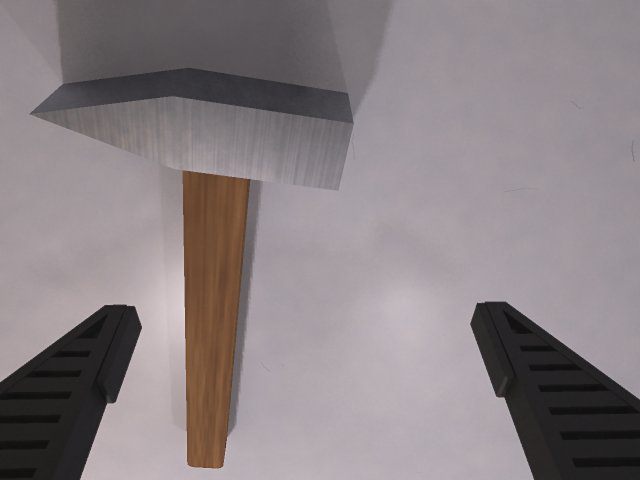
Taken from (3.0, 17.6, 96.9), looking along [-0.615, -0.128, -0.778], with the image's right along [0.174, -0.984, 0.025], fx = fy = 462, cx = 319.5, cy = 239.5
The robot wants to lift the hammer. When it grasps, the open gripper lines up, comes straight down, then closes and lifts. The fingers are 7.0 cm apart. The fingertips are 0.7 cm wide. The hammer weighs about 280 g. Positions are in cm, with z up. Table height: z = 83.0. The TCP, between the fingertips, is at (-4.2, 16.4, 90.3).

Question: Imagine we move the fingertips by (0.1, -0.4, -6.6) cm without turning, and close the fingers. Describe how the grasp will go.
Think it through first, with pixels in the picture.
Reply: Open fingertips: (209, 159) and (427, 159)
Their height above the table: 0.7 cm
Way in: a finger hits the hammer at (205, 182).
Answer: A finger hits the hammer on the way in.

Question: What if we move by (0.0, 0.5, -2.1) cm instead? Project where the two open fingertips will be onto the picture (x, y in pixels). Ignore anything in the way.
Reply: (142, 247) and (429, 245)

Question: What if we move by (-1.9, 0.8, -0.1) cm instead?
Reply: (109, 364) and (409, 360)

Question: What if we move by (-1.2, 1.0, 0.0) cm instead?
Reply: (96, 347) and (411, 344)

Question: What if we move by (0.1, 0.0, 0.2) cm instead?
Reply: (136, 320) and (477, 317)

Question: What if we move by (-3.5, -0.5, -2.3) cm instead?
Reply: (187, 339) and (423, 336)

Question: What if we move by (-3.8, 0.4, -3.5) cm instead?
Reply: (165, 311) and (385, 309)
